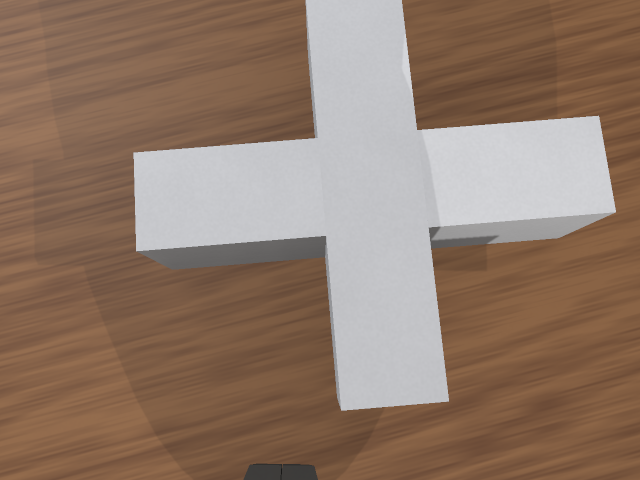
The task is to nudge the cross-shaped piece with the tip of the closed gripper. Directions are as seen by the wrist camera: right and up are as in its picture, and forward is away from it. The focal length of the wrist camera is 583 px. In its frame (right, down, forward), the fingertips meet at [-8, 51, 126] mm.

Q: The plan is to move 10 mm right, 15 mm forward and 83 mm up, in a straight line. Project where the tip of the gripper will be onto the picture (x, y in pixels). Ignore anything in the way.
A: [326, 105]

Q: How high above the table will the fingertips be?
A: 22 mm

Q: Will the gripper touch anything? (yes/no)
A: yes
